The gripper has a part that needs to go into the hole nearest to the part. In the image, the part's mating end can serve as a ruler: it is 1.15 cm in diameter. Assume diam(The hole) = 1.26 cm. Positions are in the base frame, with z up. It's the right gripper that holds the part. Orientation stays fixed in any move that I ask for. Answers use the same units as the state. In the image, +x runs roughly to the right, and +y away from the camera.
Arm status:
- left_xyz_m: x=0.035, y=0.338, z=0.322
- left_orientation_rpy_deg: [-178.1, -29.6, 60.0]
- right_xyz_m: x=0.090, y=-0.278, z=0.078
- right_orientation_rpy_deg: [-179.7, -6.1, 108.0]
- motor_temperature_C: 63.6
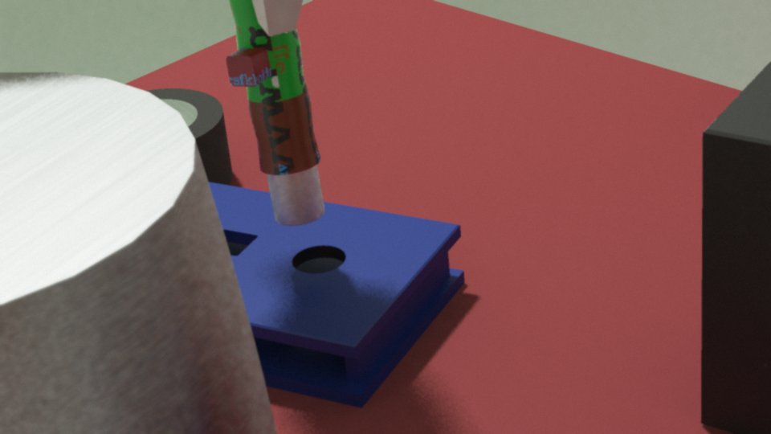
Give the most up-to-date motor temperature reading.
63.6 C

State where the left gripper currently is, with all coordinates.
x=0.035, y=0.338, z=0.322
